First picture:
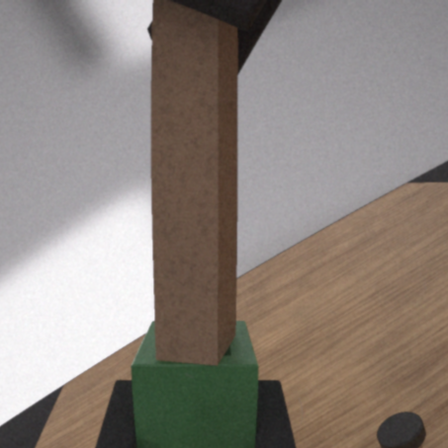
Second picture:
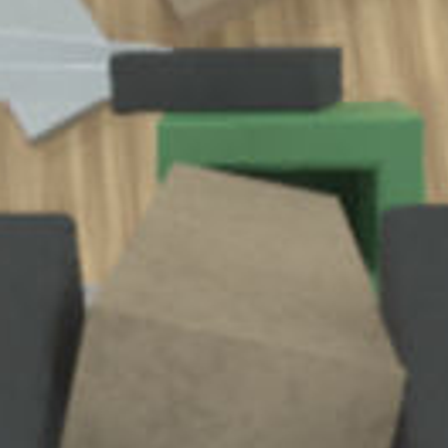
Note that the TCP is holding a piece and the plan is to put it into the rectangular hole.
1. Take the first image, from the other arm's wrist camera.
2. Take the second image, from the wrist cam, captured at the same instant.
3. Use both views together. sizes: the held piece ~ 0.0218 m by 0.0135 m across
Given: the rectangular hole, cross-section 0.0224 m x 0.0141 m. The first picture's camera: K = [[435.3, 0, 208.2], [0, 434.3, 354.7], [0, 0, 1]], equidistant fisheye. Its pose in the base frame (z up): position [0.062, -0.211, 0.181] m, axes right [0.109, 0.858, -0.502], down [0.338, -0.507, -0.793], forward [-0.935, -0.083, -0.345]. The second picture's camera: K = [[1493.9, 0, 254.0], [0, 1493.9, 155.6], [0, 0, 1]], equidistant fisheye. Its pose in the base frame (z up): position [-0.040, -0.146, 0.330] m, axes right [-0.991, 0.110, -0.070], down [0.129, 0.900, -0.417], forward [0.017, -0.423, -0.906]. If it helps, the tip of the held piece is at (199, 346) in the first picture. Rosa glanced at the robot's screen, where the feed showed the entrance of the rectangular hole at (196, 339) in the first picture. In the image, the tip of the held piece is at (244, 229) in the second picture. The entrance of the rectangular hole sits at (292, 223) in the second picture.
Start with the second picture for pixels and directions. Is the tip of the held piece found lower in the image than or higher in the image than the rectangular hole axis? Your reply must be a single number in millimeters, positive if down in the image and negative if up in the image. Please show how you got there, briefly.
Tip at (244, 229), rectangular hole at (292, 223)
Gap along the axis ≈ 0.2 mm
Pushed straight in, it lands at (244, 229)
Its miss has a component of 6.7 px down in the image
Scale that way ≈ 7.51 px/mm
Offset = 6.7 / 7.51 = 0.9 mm
Answer: 0.9
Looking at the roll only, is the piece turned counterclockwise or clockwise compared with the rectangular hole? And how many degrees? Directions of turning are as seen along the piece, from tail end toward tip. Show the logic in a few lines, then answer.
Across its tip, its midline runs from (163, 212) to (325, 247)
Matched to the rectangular hole, that would run from (162, 231) to (327, 228)
So it's rolled about 14° clockwise
Answer: 14° clockwise
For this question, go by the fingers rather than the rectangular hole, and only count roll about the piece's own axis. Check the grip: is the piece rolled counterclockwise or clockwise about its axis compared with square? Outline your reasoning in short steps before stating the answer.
Across its tip, its midline runs from (163, 212) to (325, 247)
Square in the fingers, that would run from (162, 231) to (327, 228)
So it's rolled about 14° clockwise
Answer: clockwise
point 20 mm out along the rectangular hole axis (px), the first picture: (196, 258)
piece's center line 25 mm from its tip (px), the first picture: (198, 239)
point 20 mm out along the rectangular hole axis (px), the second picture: (295, 246)
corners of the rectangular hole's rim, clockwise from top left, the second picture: (205, 171), (376, 168), (377, 274), (208, 277)
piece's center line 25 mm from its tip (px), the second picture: (242, 260)
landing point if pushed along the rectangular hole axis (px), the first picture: (199, 347)
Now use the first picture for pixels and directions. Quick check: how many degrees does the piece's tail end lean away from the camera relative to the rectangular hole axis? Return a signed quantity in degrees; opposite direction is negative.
0
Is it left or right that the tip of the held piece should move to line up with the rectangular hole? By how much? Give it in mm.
0.6 mm left
